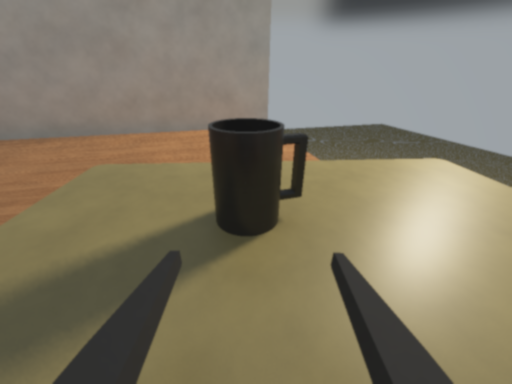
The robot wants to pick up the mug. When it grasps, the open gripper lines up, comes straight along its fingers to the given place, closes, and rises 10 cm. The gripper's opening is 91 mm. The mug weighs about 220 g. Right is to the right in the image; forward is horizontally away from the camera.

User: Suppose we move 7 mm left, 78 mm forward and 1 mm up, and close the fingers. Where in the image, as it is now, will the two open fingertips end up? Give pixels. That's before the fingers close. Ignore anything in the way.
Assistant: (197, 195) and (298, 196)

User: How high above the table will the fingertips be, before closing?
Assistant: 46 mm

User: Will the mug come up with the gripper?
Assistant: No.

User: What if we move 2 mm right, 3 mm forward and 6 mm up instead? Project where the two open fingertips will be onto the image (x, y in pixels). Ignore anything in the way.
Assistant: (183, 244) and (334, 246)
